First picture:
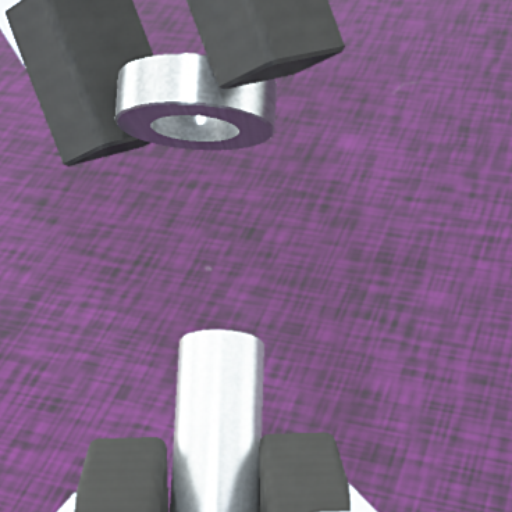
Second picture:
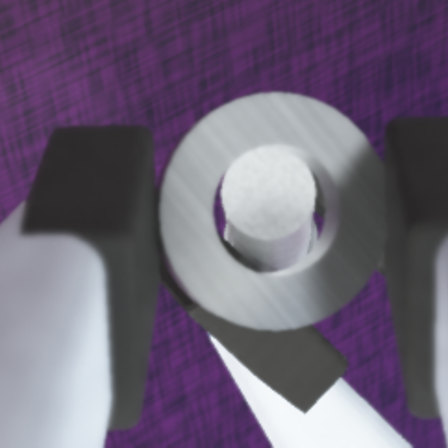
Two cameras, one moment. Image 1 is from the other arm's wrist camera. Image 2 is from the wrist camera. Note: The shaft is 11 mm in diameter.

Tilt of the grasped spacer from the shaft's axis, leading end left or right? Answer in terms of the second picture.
Left
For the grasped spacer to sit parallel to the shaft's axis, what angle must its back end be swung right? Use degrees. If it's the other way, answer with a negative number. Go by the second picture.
-10.6
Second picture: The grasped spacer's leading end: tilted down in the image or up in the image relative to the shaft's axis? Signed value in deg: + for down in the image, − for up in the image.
-8.4
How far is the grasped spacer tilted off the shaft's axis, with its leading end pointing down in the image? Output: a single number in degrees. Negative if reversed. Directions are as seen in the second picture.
-8.4
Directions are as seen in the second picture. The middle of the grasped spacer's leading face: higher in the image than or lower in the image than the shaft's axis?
Lower
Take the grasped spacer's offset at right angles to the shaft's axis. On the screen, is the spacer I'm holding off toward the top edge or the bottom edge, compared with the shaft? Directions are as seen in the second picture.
bottom
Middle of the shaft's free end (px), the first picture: [221, 344]
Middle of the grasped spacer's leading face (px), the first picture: [195, 128]
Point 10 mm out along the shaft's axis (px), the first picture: [224, 273]
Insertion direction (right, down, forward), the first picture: [-0.03, 0.93, -0.37]
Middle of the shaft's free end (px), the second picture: [268, 192]
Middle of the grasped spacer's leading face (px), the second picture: [265, 210]
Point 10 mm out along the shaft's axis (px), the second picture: [267, 177]
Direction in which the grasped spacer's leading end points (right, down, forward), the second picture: [-0.22, 0.18, 0.96]
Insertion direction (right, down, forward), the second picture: [-0.04, 0.33, 0.94]
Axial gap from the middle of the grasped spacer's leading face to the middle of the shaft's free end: 29 mm
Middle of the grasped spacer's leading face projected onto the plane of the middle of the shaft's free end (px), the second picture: [267, 249]
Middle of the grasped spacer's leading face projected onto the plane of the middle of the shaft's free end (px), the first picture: [183, 331]
